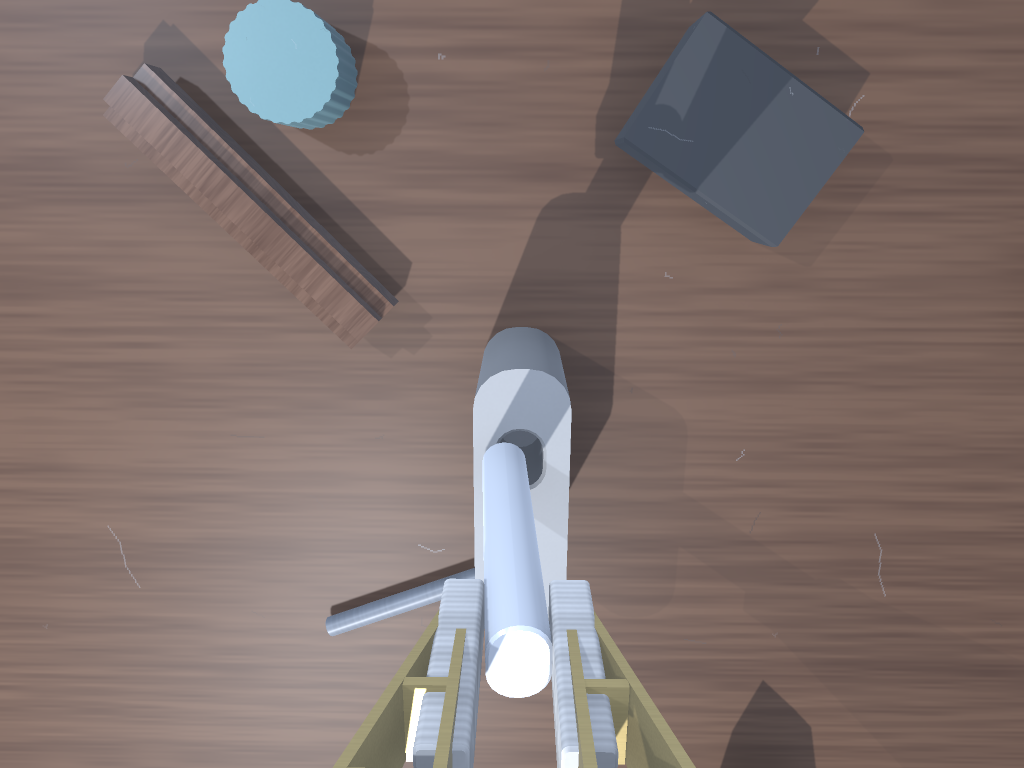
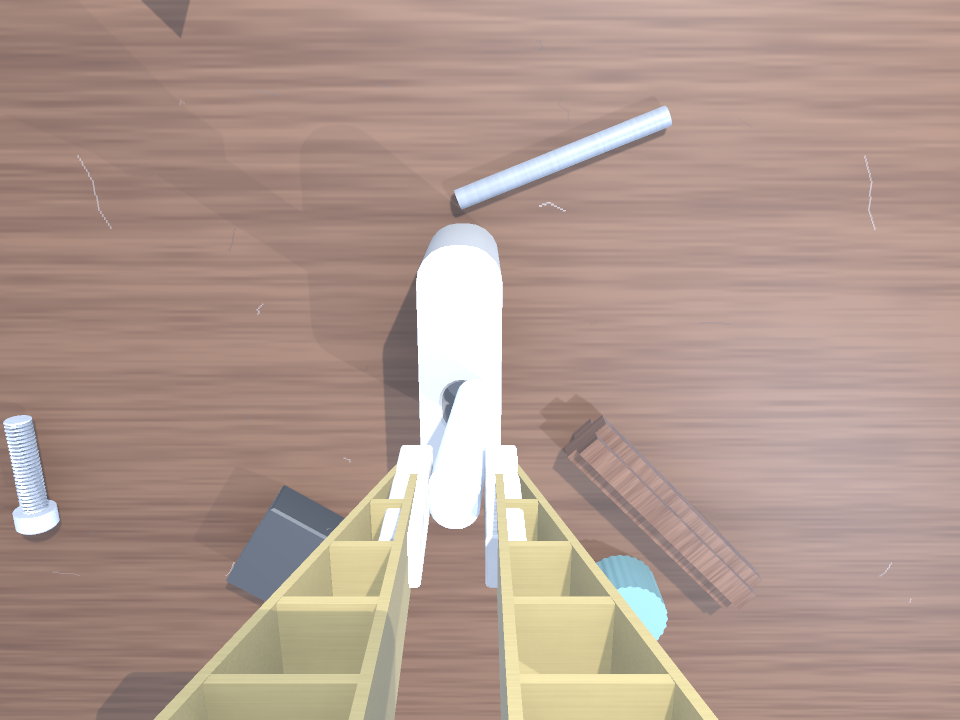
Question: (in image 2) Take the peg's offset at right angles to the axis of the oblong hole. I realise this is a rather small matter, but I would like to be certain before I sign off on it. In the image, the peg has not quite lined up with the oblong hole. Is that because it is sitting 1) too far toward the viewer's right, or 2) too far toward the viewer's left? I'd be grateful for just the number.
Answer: 1
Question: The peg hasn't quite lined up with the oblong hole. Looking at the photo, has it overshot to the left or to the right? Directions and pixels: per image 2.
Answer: It has overshot to the right.
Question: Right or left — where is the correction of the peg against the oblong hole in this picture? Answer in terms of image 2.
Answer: Left
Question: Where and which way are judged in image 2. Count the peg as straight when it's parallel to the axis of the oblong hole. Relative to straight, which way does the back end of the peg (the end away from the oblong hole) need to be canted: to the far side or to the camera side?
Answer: Far side
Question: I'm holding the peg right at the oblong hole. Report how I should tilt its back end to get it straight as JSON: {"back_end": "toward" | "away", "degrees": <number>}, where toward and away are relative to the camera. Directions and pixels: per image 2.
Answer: {"back_end": "away", "degrees": 3.8}
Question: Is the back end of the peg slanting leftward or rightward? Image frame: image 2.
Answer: It slants leftward.
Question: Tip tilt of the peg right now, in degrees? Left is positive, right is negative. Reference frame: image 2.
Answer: -3.6°
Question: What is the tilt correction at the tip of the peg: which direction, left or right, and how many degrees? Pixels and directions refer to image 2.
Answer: Left, 3.6°
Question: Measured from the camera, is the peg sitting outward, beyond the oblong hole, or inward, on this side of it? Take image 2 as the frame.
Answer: Inward
